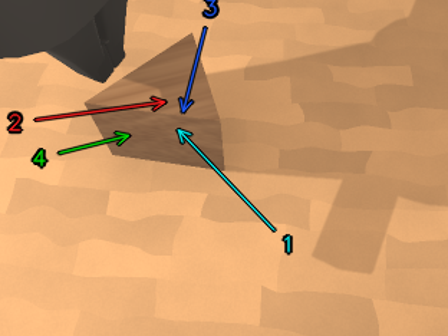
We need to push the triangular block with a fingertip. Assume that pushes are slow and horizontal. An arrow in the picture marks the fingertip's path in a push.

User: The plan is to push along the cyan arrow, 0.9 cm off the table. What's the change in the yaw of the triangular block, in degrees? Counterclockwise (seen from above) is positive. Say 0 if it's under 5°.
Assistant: 24
